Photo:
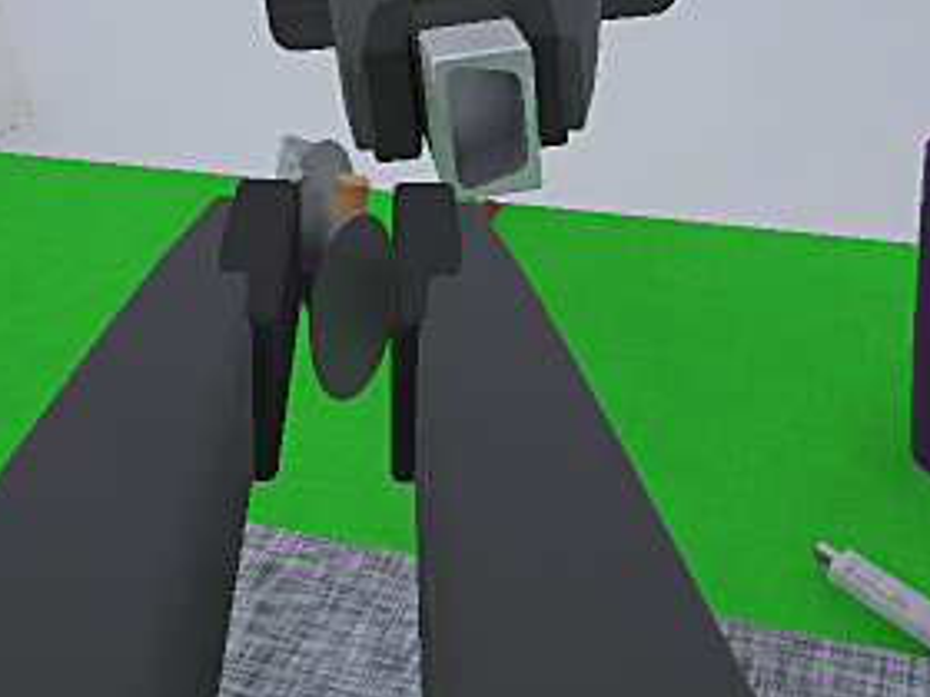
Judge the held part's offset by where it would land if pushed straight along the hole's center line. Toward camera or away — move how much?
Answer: 1.0 mm toward the camera.
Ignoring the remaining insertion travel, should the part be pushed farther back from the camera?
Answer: No.
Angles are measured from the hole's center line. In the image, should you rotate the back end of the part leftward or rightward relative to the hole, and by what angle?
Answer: Leftward, 6°
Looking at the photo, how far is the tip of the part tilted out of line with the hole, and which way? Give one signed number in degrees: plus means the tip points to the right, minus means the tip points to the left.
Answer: -6°
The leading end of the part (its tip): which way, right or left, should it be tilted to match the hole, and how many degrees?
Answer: Right, 6°
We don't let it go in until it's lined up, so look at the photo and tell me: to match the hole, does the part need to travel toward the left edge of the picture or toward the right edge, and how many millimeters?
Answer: Toward the right edge, 21.9 mm
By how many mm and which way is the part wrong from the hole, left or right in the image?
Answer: 21.9 mm left
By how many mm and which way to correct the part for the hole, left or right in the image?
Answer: 21.9 mm right
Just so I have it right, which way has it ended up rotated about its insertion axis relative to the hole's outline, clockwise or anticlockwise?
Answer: Clockwise
